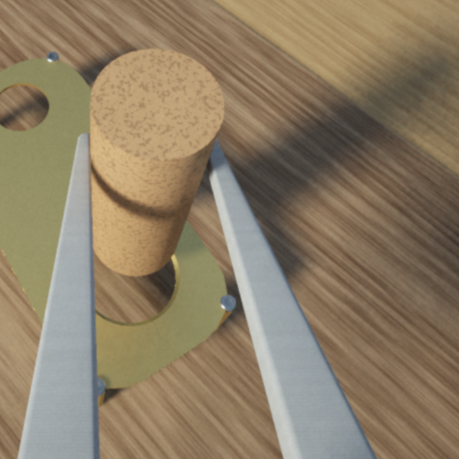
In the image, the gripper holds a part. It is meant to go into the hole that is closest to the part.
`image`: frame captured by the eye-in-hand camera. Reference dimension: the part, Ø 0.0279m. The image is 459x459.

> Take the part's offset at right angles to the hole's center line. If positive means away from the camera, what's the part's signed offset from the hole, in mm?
+8.7 mm

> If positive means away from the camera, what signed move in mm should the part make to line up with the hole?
-8.7 mm

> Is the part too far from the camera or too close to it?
Too far from the camera, by 8.7 mm.
